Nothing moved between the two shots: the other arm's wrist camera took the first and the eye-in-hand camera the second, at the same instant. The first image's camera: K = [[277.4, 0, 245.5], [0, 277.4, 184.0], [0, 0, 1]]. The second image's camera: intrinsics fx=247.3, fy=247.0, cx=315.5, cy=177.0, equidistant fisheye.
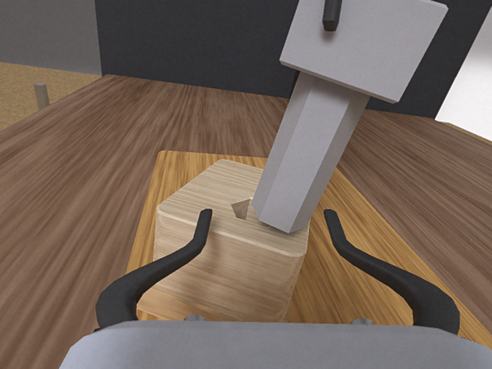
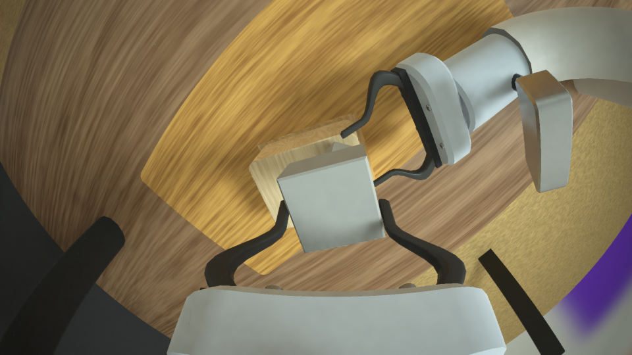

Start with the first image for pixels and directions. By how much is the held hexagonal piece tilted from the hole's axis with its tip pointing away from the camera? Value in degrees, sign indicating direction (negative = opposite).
1
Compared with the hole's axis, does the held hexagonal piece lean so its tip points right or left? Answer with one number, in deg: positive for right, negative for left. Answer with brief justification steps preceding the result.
Tip at (278, 214)
50 mm back along its center line: (322, 111)
If it were straight, that would be at (307, 107)
The difference has a component of 16.3 px right
At about 2.55 px/mm, that's 16.3 / 2.55 = 6.4 mm
Its back end leans asin(6.4 / 50) = 7° that way, so its tip points left
So: -7
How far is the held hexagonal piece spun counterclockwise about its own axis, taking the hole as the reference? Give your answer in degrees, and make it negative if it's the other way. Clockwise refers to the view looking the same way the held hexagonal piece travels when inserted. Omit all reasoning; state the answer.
-1
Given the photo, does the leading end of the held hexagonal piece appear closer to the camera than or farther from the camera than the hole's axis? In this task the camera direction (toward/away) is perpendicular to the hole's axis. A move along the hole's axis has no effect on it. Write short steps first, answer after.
The first image: tip at (278, 214), hole at (257, 210)
The second image: tip at (339, 158), hole at (329, 171)
Let g be the gap along the axis, d the offset away from the first image's camera, and s the offset to the right in the first image
s ≈ 10.5 mm
In the first image it looks 0.3 mm out along the axis: 0.88 g + 0.47 d - 0.02 s = 0.3
In the second image it looks 6.7 mm across the axis (right is positive): -0.9 d - 0.44 s = 6.7
Solving: g = 7.3 mm, d = -12.6 mm
So: Closer
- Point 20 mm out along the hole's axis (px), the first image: (265, 175)
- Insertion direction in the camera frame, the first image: [-0.18, 0.90, 0.39]
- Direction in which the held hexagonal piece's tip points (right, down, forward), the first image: [-0.30, 0.86, 0.41]
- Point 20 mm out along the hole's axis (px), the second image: (329, 183)
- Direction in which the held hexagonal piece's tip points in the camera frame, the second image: [0.12, -0.32, 0.94]
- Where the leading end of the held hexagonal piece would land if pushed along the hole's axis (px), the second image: (339, 155)
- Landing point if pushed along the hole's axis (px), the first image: (274, 227)
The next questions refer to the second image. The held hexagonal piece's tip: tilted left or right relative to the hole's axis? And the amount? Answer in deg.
Right, 2°
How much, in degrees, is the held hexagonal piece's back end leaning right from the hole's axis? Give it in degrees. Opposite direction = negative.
-2
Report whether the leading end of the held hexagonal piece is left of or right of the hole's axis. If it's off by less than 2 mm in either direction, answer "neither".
Right
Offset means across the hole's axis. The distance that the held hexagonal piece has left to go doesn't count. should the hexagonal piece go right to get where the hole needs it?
no
